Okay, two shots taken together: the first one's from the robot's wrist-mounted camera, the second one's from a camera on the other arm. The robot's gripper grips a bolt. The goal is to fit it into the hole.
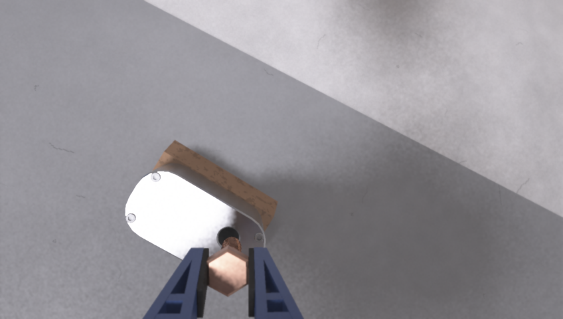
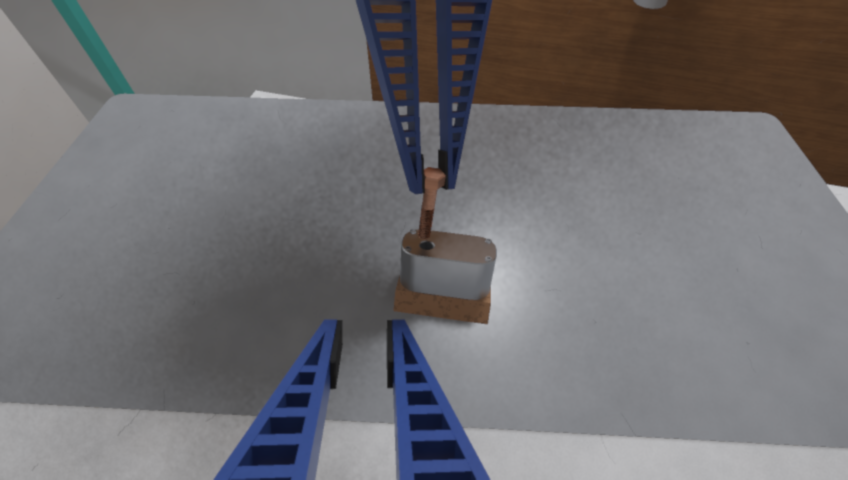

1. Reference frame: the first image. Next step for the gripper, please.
Tilt the bolt's back end 7.1 degrees away from the camera, pivoting on its tip. Move the bolt 1.7 mm left and 1.6 mm toward the camera. Then slide it straight in.
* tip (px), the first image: x=231, y=246
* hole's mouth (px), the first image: x=228, y=238
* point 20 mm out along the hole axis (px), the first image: x=226, y=252
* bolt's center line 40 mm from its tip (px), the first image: x=228, y=268
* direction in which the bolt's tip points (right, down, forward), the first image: [-0.09, 0.03, 1.00]
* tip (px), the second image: x=424, y=235
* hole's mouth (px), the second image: x=426, y=245
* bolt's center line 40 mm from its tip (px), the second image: x=431, y=182
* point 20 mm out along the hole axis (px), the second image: x=428, y=218
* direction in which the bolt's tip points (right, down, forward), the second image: [-0.10, 0.76, 0.65]
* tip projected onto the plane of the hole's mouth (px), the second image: x=423, y=244
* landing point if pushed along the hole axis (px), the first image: x=232, y=242

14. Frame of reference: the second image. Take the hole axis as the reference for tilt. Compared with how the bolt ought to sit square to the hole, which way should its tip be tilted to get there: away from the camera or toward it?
Toward it

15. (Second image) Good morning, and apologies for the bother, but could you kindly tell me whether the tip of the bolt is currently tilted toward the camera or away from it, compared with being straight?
Away
